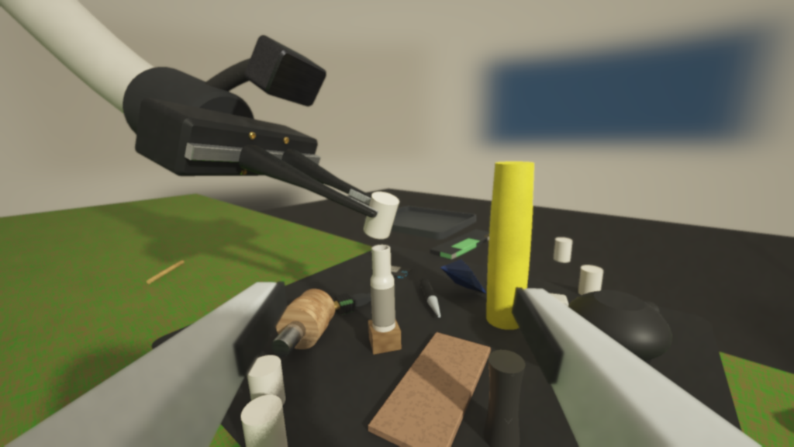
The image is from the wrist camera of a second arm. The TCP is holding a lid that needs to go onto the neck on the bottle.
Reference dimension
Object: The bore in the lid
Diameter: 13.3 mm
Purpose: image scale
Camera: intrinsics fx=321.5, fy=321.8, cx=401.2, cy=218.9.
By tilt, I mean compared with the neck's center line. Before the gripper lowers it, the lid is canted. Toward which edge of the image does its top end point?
Right
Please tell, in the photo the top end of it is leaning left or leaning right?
right
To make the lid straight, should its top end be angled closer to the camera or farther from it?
It should be angled farther from the camera.
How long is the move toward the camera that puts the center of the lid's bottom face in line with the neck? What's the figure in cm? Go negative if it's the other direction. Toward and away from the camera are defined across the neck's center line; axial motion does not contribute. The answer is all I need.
-0.16
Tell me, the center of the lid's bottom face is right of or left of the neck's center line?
left
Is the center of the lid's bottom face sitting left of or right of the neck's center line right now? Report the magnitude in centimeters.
0.27 cm left
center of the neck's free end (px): (380, 247)
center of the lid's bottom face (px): (376, 231)
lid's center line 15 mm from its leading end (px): (381, 212)
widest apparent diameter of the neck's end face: 18 px
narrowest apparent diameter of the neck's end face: 6 px
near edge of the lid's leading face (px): (375, 238)
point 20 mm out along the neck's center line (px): (379, 220)
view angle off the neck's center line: 71°
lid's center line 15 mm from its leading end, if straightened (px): (375, 210)
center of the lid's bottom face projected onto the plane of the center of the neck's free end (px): (377, 248)
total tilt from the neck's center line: 21°
